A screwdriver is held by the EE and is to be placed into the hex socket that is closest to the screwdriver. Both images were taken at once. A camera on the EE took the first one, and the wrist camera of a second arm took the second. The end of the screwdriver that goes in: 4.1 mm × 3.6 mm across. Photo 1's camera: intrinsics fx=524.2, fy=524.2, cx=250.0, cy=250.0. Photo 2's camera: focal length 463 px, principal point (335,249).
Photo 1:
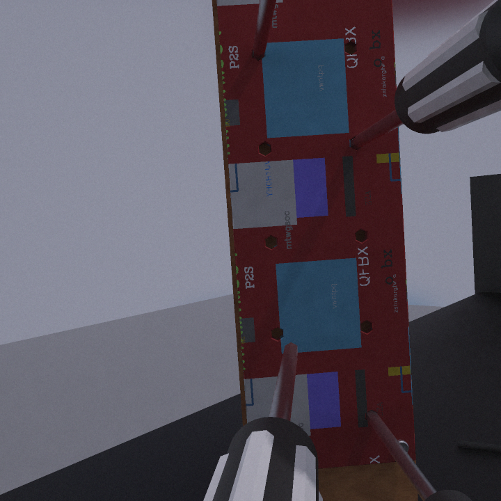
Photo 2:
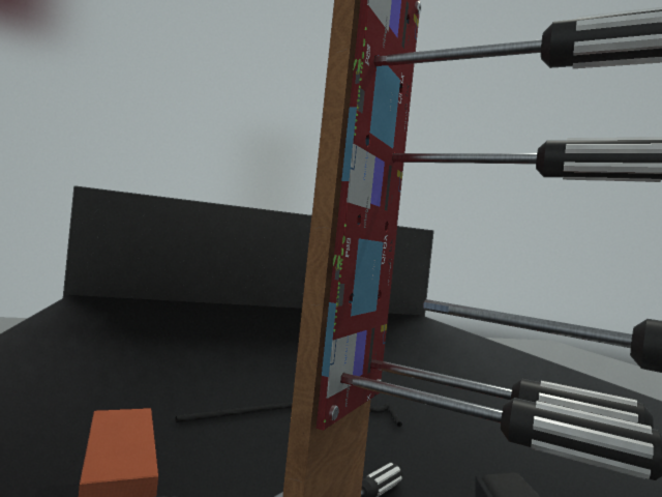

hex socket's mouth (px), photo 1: (277,334)
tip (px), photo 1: (291,349)
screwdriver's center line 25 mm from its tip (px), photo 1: (286,375)
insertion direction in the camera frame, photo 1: [-0.04, -0.06, 1.00]
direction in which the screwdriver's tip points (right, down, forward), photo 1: [0.12, -0.07, 0.99]
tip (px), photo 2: (425,304)
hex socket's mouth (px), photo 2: (351,299)
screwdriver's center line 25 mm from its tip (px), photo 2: (492,316)
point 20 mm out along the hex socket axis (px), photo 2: (399,306)
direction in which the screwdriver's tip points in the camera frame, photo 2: [-0.80, -0.09, 0.59]
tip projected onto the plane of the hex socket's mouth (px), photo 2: (353,293)
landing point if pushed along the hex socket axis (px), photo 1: (281,327)
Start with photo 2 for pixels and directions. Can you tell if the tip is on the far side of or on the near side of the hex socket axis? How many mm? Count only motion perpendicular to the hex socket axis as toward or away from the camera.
1.1 mm to the far side
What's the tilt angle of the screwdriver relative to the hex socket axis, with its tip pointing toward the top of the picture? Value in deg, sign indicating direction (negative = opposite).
1.3
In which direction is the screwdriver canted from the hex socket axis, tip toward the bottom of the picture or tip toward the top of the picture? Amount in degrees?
1.3 deg up
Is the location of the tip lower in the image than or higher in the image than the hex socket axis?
higher
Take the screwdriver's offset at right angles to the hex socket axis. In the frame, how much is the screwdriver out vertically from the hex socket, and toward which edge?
2.2 mm, toward the top edge
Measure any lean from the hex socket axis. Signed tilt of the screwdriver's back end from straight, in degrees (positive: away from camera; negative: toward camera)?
-9.3°
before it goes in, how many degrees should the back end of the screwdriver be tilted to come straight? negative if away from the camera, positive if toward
-9.3°
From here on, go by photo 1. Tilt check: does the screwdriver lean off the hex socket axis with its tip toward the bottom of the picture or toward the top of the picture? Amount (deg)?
0.9 deg up
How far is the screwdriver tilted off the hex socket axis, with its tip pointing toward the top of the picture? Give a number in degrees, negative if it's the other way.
0.9
